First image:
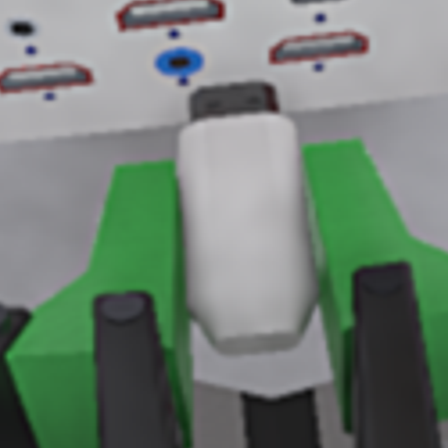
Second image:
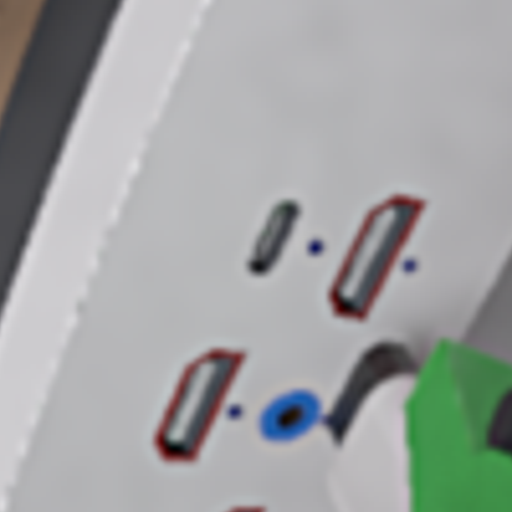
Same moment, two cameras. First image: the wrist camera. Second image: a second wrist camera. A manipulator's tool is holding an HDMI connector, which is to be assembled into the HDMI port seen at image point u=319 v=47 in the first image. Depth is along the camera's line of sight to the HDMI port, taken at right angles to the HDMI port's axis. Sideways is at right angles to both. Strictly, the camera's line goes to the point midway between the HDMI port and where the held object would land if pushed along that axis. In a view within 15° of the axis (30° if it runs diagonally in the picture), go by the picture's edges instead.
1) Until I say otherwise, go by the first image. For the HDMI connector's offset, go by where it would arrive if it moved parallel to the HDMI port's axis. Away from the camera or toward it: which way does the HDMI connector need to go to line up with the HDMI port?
toward
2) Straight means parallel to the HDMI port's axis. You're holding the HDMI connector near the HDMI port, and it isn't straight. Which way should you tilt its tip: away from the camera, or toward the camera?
toward
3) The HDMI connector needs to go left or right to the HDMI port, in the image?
Right
